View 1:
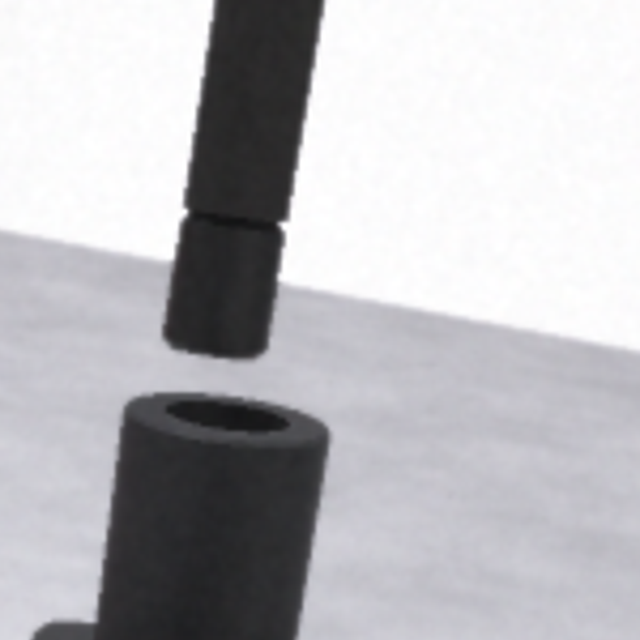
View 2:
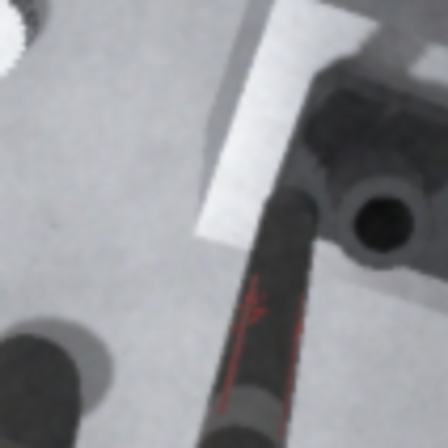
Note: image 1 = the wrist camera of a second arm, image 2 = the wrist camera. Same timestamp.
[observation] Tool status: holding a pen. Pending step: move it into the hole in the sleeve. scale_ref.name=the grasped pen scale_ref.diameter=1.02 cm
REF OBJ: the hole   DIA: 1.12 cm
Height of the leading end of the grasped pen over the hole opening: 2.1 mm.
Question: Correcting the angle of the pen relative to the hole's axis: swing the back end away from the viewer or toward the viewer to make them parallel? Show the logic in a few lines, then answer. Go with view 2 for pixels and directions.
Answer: Leading end at [290, 212]
50 mm back along its center line: [268, 317]
If it were straight, that would be at [301, 332]
The difference has a component of 20.2 px toward the viewer
At about 6.38 px/mm, that's 20.2 / 6.38 = 3.2 mm
Its back end leans asin(3.2 / 50) = 4° that way, so its leading end points away from the viewer
Answer: away

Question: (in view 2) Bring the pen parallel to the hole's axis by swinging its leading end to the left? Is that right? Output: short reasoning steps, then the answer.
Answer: Leading end at [290, 212]
50 mm back along its center line: [268, 317]
If it were straight, that would be at [301, 332]
The difference has a component of 28.9 px to the left
At about 7.04 px/mm, that's 28.9 / 7.04 = 4.1 mm
Its back end leans asin(4.1 / 50) = 5° that way, so its leading end points to the right
Answer: yes

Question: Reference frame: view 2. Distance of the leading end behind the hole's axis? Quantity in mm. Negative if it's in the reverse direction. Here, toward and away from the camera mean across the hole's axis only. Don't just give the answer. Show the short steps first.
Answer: View 2: leading end at [290, 212], hole at [383, 224]
View 1: leading end at [212, 353], hole at [227, 416]
Let g be the gap along the axis, d the offset away from view 2's camera, and s the offset to the right in view 2
s ≈ -16.0 mm
In view 2 it looks -6.5 mm out along the axis: 0.37 g + 0.93 d + 0.09 s = -6.5
In view 1 it looks 5.7 mm out along the axis: 0.98 g - 0.1 d - 0.18 s = 5.7
Solving: g = 2.2 mm, d = -6.3 mm
Answer: -6.3

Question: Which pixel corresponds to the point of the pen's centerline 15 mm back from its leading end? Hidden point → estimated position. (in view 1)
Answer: [238, 194]

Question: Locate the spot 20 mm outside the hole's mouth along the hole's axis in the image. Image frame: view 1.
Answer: [261, 186]

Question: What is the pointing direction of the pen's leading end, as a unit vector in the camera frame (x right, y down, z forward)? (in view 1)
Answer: [-0.13, 0.96, 0.25]

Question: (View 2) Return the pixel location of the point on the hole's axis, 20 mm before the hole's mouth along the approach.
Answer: [395, 266]

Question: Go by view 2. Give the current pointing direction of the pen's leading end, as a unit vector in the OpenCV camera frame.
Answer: [0.15, -0.53, 0.84]

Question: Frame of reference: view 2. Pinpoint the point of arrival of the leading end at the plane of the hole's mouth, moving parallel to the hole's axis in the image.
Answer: [290, 207]

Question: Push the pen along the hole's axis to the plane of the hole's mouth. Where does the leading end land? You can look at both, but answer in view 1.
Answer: [209, 375]
